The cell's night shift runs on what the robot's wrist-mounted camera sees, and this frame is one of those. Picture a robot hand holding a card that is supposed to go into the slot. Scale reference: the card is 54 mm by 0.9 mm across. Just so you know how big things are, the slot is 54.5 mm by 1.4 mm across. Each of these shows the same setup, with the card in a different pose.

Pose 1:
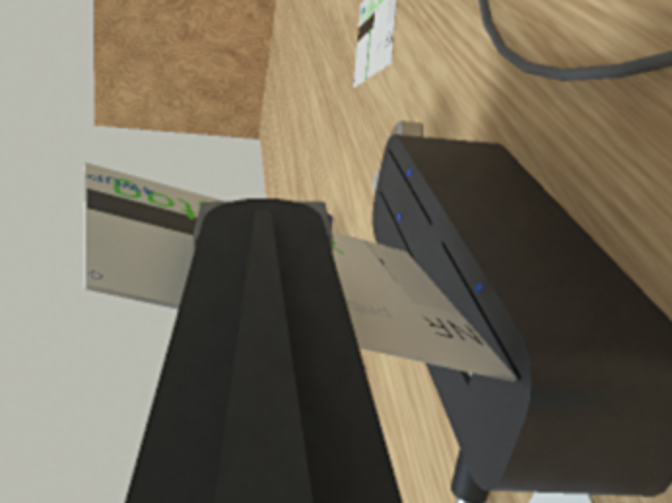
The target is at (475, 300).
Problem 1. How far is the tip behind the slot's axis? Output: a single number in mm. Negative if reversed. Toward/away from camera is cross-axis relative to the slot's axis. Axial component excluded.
+1.8
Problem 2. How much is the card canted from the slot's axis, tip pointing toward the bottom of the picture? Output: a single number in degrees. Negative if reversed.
+8.8
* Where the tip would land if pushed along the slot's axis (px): (472, 308)

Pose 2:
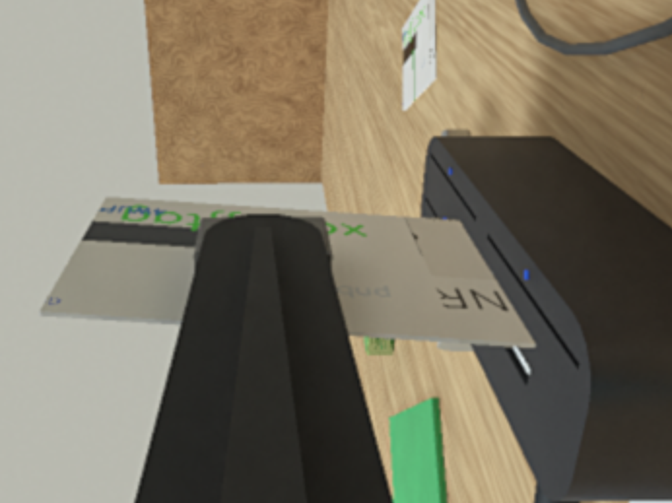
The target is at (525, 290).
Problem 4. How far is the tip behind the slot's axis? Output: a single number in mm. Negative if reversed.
0.0
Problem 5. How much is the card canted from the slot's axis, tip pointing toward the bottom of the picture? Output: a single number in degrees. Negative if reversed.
+3.8
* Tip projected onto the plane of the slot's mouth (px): (524, 273)

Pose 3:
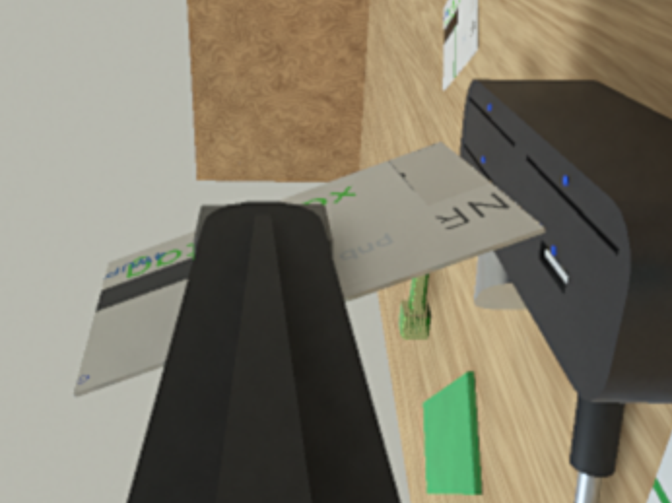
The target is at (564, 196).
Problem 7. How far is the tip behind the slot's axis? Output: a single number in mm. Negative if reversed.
-1.6
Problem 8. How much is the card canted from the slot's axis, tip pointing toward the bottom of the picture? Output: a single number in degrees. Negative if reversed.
-21.0
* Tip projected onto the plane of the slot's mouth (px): (568, 180)

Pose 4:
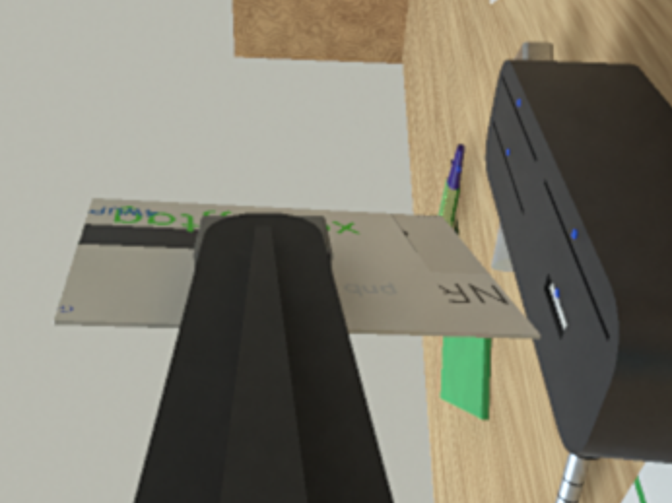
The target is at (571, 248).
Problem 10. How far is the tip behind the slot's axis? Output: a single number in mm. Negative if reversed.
+4.8
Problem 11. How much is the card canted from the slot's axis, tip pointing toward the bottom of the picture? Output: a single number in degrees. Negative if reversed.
-1.3
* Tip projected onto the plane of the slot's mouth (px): (562, 273)

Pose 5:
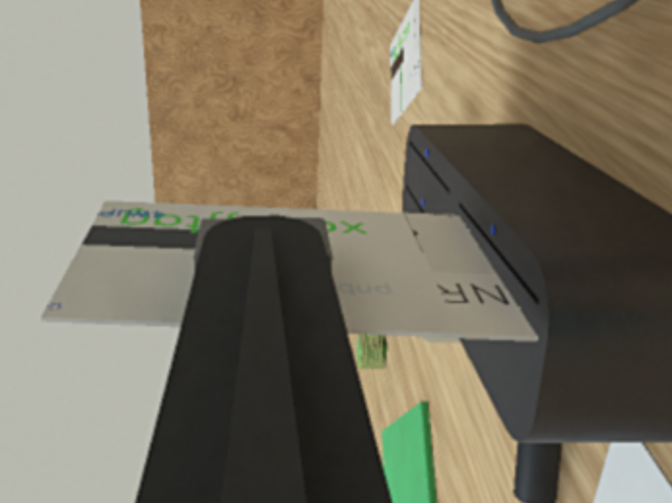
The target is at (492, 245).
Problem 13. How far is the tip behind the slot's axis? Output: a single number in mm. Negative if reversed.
-5.2
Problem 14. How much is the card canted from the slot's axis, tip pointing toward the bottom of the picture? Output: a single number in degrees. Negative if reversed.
+2.4
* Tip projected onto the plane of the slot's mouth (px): (500, 267)

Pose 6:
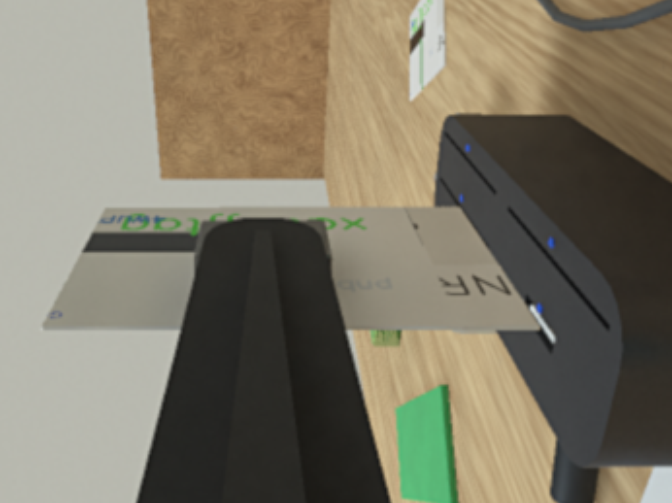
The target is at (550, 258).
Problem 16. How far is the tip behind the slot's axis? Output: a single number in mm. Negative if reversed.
0.0
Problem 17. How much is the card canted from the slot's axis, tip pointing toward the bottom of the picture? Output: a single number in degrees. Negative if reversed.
0.0
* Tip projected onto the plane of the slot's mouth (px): (550, 258)

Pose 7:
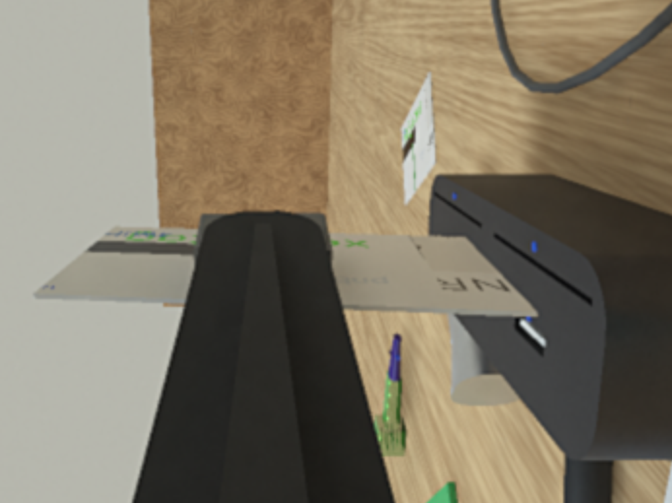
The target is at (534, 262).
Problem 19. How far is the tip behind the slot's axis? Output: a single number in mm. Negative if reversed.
-6.0
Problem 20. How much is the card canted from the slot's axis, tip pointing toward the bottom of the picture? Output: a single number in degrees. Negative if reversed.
+1.9
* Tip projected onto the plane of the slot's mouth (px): (545, 269)

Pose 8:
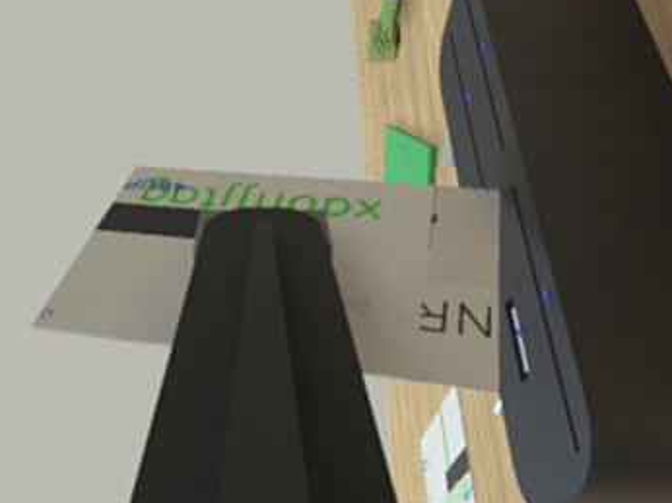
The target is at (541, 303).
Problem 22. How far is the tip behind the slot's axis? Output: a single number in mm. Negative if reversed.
+2.5
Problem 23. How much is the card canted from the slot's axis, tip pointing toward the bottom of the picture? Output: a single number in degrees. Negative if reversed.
+6.1
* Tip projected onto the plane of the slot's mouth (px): (535, 276)
